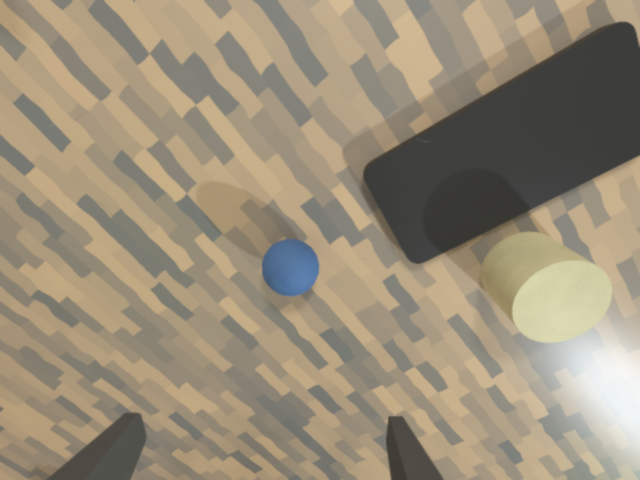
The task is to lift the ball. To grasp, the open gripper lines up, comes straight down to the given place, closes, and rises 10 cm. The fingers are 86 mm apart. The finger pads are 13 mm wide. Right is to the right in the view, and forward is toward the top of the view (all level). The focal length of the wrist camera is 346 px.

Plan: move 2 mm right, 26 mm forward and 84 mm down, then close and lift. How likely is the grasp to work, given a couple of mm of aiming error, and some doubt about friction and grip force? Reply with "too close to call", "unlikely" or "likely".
too close to call
